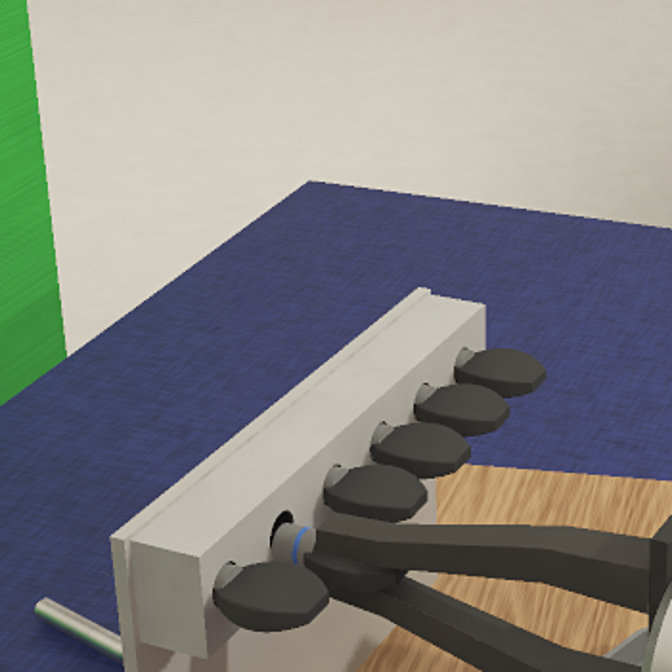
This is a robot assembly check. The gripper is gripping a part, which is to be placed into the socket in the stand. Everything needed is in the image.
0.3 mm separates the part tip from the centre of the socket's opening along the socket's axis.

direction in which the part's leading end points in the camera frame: [-0.94, -0.15, 0.30]
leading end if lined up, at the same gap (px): (282, 532)
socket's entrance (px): (282, 532)
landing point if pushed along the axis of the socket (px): (280, 541)
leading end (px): (281, 541)
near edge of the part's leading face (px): (273, 539)
